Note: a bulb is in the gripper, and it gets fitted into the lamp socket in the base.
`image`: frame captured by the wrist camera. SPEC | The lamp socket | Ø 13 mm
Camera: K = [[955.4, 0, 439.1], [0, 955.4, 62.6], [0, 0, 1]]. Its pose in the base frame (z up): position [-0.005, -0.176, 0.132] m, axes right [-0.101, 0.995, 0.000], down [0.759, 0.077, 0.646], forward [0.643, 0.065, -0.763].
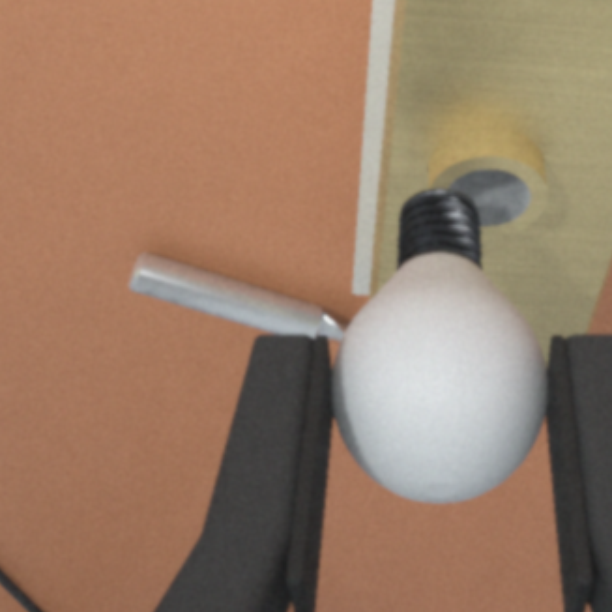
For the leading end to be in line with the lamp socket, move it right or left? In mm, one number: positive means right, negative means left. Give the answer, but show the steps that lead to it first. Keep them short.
Leading end at (439, 213), lamp socket at (487, 198)
Gap along the axis ≈ 6.0 mm
Pushed straight in, it lands at (439, 183)
Its miss has a component of 47.9 px left
Scale that way ≈ 6.62 px/mm
Offset = 47.9 / 6.62 = 7.2 mm
Answer: +7.2

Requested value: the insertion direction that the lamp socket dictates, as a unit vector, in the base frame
[0.00, 0.00, -1.00]

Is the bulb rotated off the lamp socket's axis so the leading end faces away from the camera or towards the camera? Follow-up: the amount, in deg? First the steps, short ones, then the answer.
Leading end at (439, 213)
30 mm back along its center line: (439, 403)
If it were straight, that would be at (439, 403)
The difference has a component of 0.0 px away from the camera
At about 4.41 px/mm, that's 0.0 / 4.41 = 0.0 mm
Its tail end leans asin(0.0 / 30) = 0° that way
Answer: 0°

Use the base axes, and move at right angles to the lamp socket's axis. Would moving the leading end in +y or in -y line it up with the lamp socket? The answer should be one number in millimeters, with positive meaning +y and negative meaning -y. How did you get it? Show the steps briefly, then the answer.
Move right ≈ 7.2 mm, along [-0.14, 0.99, 0.00]
Move away from the camera ≈ 3.6 mm, along [0.99, 0.14, 0.00]
y: 7.2 × 0.99 + 3.6 × 0.14 = 7.6 mm
Answer: +7.6

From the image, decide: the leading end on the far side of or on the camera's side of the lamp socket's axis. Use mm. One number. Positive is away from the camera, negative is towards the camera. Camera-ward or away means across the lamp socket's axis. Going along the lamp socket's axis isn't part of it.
-3.6

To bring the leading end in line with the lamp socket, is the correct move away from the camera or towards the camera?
Away

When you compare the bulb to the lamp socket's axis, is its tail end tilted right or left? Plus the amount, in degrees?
0°

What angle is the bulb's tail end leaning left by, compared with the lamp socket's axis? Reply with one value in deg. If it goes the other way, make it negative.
0

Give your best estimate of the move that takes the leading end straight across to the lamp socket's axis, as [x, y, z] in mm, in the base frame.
[2.6, 7.7, 0.0]
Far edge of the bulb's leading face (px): (440, 239)
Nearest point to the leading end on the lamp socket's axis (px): (489, 228)
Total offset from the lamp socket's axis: 8.1 mm
